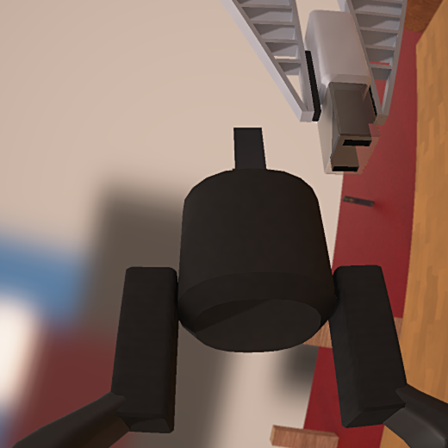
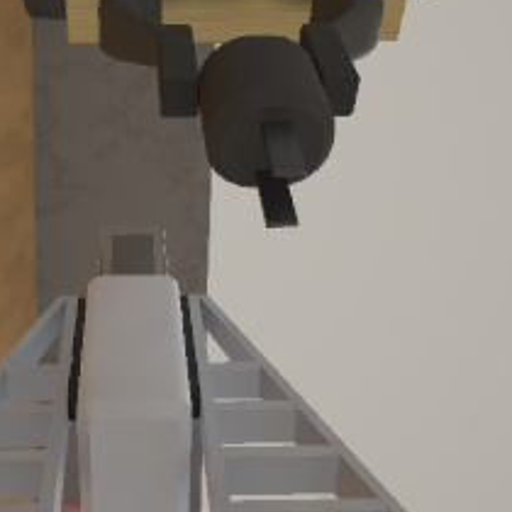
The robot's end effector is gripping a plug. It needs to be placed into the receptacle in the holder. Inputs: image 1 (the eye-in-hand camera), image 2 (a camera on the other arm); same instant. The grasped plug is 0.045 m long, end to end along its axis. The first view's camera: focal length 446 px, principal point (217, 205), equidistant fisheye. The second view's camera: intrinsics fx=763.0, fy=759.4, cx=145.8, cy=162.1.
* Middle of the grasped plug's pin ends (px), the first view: (246, 150)
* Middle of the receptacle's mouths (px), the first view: (351, 156)
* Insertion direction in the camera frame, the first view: [0.01, -0.89, 0.46]
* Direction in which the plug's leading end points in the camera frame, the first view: [0.00, -0.75, 0.67]
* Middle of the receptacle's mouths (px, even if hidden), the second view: (133, 270)
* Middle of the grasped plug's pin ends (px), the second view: (286, 201)
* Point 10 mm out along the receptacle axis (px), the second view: (132, 244)
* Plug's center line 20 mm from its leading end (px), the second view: (270, 140)
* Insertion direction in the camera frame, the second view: [0.02, 0.39, -0.92]
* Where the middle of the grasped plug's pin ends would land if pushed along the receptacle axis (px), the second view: (292, 216)
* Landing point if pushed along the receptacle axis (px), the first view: (245, 128)
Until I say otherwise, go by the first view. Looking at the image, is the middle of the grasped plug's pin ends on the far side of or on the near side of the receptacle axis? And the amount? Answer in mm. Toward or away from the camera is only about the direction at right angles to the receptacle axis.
17.5 mm to the near side
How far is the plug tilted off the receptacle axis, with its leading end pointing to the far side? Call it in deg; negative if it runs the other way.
14
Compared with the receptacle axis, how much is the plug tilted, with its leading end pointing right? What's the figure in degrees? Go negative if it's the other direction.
-3
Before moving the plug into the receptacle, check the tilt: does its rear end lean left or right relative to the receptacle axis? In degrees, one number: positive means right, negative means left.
3
